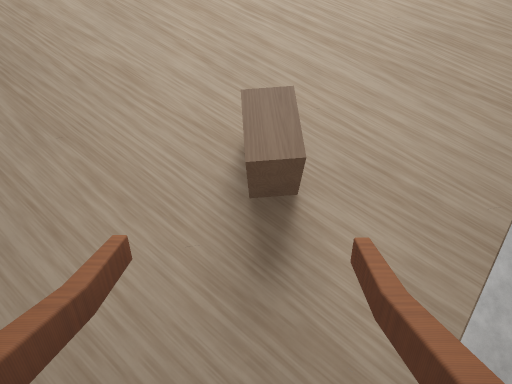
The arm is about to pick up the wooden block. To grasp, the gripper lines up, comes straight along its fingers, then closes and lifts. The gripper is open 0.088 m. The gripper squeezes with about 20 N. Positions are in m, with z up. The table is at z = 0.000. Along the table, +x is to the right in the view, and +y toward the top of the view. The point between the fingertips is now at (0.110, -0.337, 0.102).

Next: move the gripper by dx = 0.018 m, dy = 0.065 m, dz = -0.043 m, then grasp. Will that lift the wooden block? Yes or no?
No

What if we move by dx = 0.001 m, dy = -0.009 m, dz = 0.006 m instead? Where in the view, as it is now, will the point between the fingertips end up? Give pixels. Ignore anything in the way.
(241, 268)

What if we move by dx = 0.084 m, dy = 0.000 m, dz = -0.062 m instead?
(392, 276)
